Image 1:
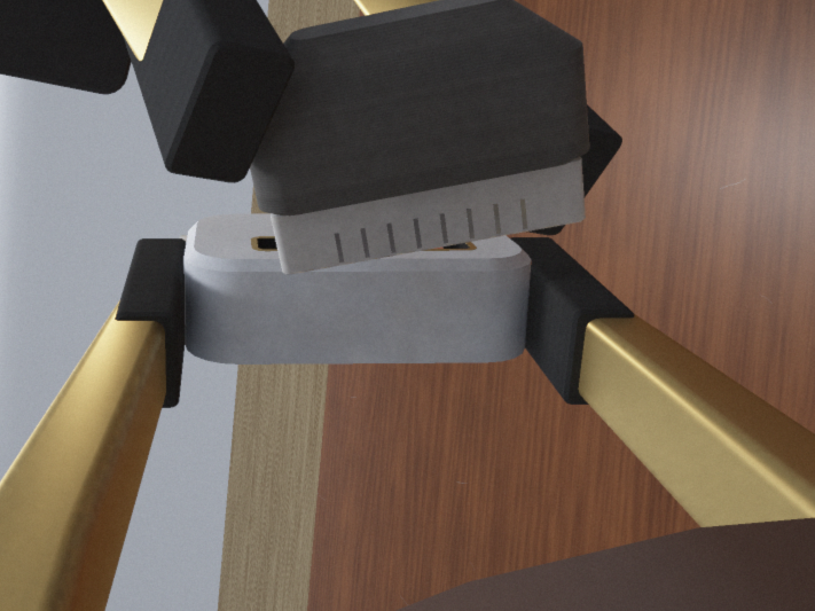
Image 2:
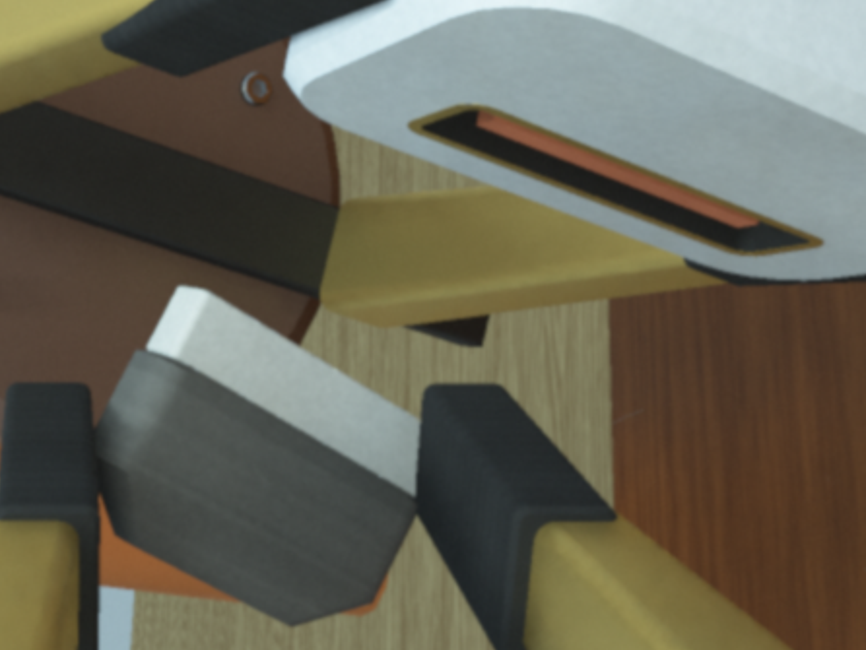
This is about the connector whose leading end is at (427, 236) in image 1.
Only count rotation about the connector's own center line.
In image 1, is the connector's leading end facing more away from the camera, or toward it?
Away

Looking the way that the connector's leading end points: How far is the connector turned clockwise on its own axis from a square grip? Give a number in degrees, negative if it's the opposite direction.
23

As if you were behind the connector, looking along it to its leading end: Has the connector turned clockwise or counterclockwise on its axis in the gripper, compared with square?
Clockwise
